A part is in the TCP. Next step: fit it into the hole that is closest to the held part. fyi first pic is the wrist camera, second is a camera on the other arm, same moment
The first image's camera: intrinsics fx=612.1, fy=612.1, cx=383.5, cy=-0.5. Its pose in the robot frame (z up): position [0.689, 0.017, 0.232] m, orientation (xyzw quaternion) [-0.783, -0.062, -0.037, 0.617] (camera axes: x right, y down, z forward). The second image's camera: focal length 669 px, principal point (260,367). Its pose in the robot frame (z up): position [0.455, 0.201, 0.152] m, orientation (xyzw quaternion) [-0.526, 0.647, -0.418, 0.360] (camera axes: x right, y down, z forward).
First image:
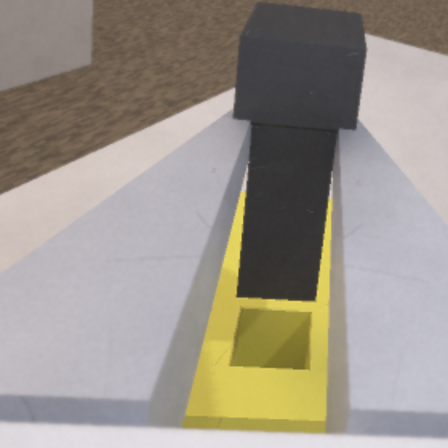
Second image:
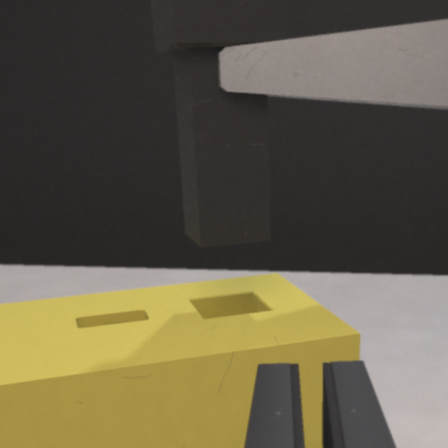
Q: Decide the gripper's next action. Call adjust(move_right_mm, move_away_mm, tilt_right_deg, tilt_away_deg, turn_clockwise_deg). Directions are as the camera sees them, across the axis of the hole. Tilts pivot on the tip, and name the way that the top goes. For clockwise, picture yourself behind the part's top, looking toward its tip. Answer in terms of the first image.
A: adjust(0.2, 0.0, 0, 0, 0)
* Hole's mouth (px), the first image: (273,336)
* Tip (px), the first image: (279,272)
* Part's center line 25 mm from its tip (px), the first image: (287,198)
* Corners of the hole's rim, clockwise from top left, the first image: (241,307), (311,311), (308,368), (229,364)
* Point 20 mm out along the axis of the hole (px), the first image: (279,280)
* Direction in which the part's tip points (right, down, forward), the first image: [-0.13, 0.96, 0.23]
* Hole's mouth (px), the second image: (229,304)
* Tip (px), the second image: (226,236)
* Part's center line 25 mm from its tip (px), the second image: (222,155)
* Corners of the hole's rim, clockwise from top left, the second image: (188,298), (251,291), (272,309), (204,318)
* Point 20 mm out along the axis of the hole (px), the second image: (226,244)
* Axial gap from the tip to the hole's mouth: 22.6 mm
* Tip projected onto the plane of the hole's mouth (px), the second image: (229,304)
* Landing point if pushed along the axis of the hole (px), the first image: (272,336)

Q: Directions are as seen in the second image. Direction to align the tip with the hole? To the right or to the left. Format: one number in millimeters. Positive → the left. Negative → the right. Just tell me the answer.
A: 0.1
